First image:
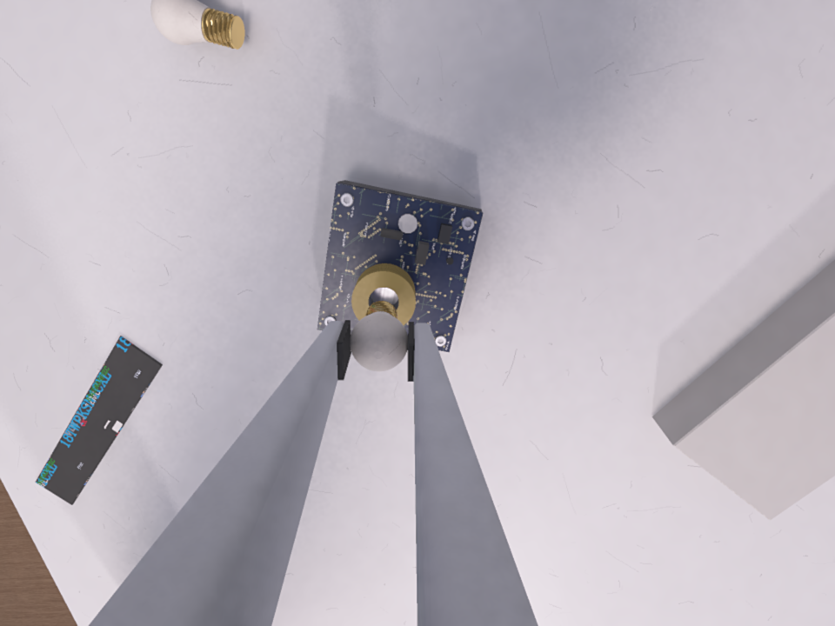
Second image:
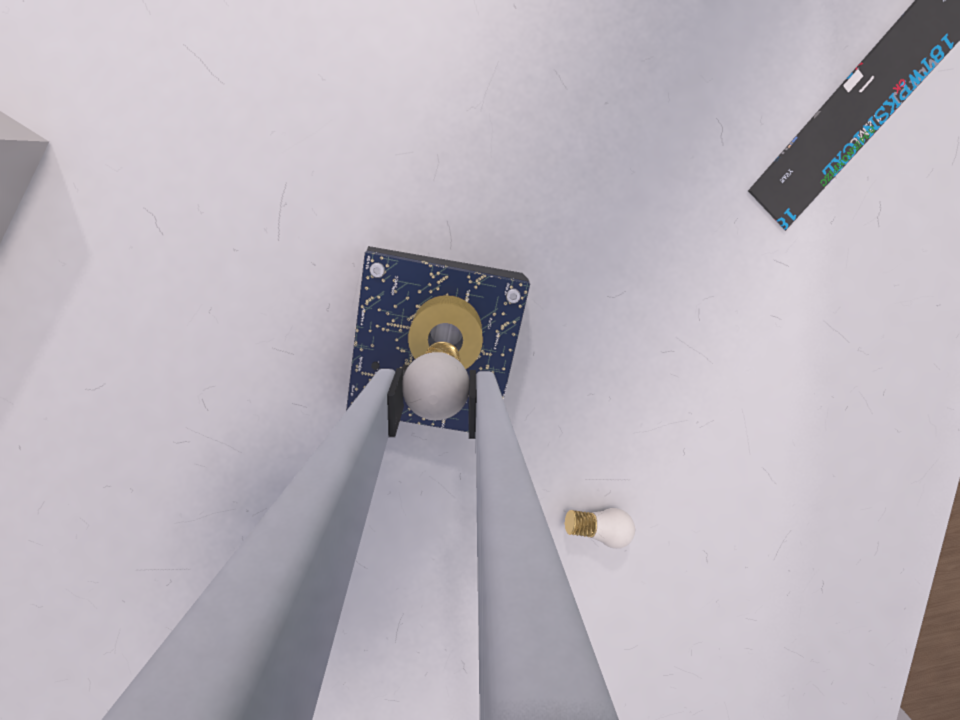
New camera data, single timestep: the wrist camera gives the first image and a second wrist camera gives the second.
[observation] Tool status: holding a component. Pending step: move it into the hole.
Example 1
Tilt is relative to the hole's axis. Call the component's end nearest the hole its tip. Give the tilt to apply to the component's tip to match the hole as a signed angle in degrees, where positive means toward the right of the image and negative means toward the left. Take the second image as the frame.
-2°
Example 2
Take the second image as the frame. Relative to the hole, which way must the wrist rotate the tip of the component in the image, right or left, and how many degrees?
Left, 2 degrees
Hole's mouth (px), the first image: (383, 302)
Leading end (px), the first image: (381, 314)
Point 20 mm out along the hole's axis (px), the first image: (380, 319)
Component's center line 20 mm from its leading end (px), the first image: (379, 336)
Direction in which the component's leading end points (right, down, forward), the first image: [-0.04, -0.36, 0.93]
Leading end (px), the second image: (442, 358)
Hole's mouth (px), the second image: (445, 340)
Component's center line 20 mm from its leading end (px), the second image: (437, 380)
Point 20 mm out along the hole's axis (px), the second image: (442, 359)
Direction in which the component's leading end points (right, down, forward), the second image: [0.01, -0.33, 0.94]
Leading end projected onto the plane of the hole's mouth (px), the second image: (445, 342)
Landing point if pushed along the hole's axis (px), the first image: (384, 300)
